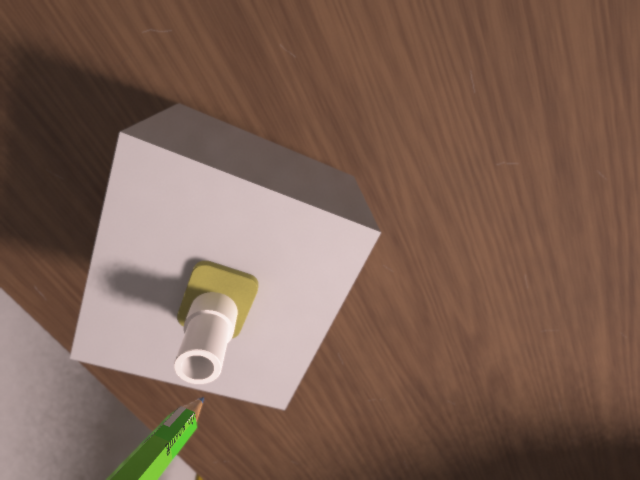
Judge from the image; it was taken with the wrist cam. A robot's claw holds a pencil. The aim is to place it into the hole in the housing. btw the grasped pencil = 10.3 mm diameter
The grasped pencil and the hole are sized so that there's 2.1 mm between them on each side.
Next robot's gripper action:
Swing the pencil's back end 14 degrees right and 24 degrees to the far side, pivoting on its leading end. Shift the pencil 5.2 mm left and 11.7 mm to the far side. Then guide it straight in.
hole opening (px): (197, 367)
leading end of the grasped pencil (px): (202, 398)
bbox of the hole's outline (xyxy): [181, 355, 214, 379]
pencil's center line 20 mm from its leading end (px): (181, 422)
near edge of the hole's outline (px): (200, 355)
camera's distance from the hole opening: 19.3 cm
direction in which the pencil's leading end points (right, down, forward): [0.02, 0.00, 1.00]
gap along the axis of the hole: 26.3 mm
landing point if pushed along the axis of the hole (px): (214, 350)
